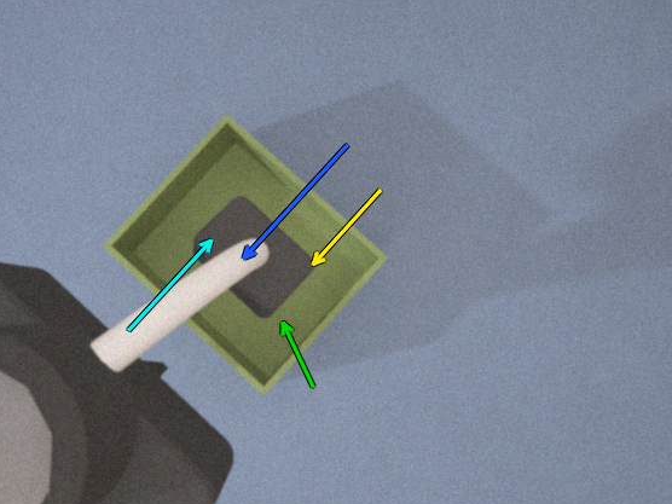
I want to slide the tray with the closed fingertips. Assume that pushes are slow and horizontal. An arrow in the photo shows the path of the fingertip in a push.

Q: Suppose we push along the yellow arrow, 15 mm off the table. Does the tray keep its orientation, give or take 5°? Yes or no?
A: No
